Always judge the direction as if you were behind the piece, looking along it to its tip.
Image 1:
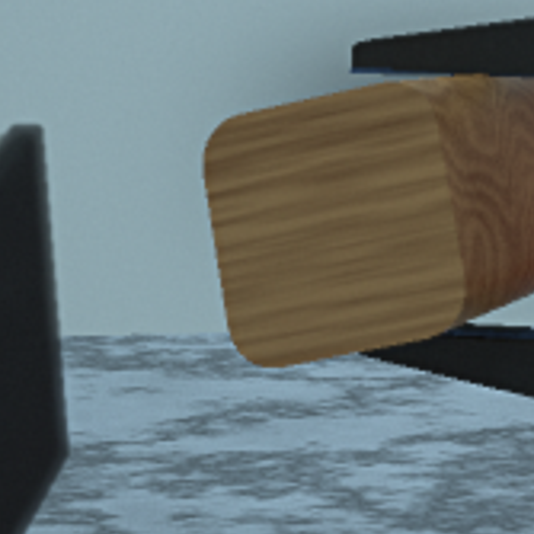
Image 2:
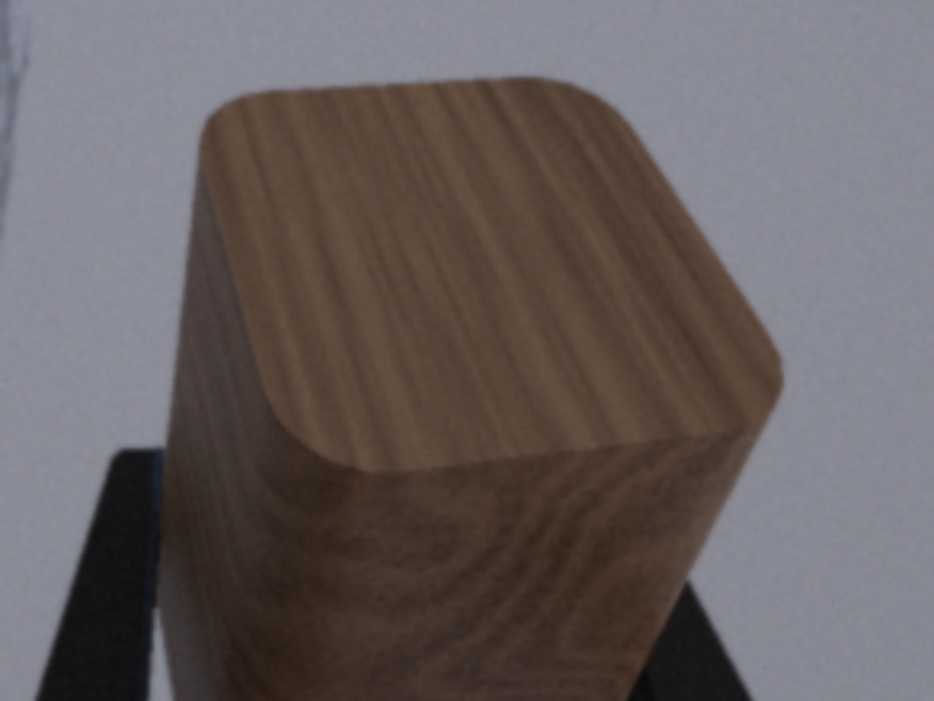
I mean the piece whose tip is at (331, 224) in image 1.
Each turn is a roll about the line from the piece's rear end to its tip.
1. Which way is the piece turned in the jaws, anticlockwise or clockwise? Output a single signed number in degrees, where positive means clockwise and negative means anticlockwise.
12
